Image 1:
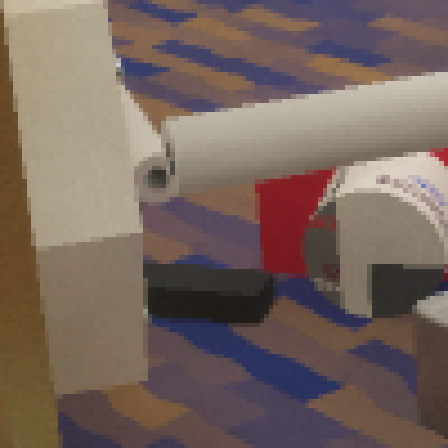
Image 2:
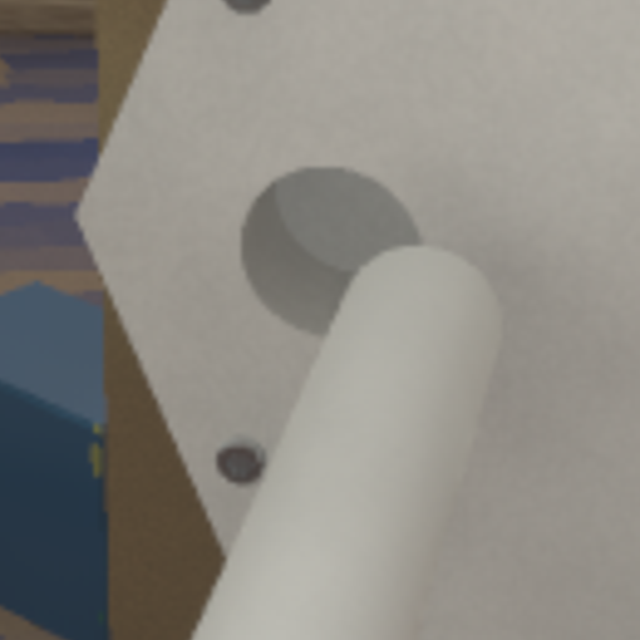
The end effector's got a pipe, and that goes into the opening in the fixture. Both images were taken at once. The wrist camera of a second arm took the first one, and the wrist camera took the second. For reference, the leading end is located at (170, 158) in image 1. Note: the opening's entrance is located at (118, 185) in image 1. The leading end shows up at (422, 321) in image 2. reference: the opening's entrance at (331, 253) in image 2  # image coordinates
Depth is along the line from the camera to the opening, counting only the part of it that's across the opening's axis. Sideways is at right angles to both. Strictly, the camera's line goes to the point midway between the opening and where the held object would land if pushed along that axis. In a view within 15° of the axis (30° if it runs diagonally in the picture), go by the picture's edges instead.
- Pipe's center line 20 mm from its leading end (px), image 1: (291, 136)
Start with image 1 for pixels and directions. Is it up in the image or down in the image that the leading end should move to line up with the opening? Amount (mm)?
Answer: 2.9 mm down
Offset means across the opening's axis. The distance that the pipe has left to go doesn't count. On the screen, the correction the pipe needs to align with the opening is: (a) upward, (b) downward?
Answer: (b) downward
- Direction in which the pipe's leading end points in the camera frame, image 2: [0.10, -0.46, 0.88]
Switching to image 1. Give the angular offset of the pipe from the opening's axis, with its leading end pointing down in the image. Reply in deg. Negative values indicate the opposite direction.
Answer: +1
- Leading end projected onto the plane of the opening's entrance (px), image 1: (109, 168)
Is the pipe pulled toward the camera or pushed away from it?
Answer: pushed
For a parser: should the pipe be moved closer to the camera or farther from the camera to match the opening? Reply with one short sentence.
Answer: It should be moved closer to the camera.
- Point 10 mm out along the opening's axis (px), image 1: (181, 175)
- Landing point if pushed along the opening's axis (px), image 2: (440, 271)
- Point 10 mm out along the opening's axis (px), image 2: (307, 303)
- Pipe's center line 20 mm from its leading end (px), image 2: (380, 436)
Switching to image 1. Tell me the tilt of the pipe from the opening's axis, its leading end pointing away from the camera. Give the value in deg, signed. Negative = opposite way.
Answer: 0
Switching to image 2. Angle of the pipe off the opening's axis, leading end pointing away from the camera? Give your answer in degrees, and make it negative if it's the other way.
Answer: +1
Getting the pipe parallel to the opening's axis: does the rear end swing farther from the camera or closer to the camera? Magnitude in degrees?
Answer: 1° farther
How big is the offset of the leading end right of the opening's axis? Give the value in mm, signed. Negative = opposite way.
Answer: +8.6
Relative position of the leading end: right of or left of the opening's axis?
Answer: Right
